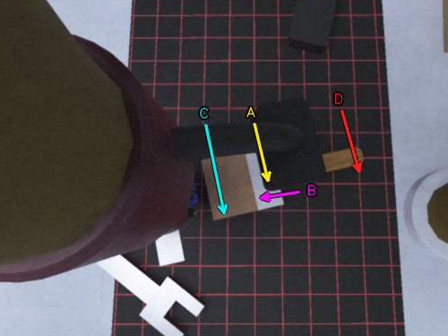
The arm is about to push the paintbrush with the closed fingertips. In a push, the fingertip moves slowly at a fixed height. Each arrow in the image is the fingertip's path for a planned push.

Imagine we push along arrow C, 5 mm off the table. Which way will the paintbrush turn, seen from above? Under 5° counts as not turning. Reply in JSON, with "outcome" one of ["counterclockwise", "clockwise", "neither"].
{"outcome": "counterclockwise"}
